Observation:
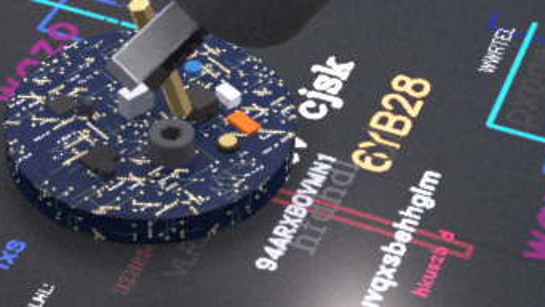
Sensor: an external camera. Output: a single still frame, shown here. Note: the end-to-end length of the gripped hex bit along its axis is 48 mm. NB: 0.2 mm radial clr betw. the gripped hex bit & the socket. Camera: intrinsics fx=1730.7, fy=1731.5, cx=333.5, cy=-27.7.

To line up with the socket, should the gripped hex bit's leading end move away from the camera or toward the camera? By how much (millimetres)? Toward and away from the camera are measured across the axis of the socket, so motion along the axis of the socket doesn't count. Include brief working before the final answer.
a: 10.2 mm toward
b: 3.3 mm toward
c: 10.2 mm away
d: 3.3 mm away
Tip at (182, 111), socket at (171, 132)
Gap along the axis ≈ 11.6 mm
Pushed straight in, it lands at (182, 138)
Its miss has a component of 6.8 px toward the camera
Scale that way ≈ 2.03 px/mm
Offset = 6.8 / 2.03 = 3.3 mm
Final answer: d
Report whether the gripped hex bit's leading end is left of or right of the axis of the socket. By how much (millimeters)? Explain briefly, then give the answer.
Tip at (182, 111), socket at (171, 132)
Gap along the axis ≈ 11.6 mm
Pushed straight in, it lands at (182, 138)
Its miss has a component of 10.9 px right
Scale that way ≈ 3.06 px/mm
Offset = 10.9 / 3.06 = 3.6 mm
Final answer: right, 3.6 mm
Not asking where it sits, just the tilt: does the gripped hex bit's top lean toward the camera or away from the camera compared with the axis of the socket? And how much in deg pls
toward, 3°
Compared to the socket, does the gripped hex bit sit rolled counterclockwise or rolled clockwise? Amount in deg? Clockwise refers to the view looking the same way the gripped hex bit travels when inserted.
counterclockwise, 15°
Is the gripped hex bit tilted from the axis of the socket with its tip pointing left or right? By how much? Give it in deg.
right, 16°
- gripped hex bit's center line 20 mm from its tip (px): (164, 67)
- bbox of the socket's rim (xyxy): [161, 125, 181, 139]
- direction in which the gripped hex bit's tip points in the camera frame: [0.23, 0.74, 0.63]
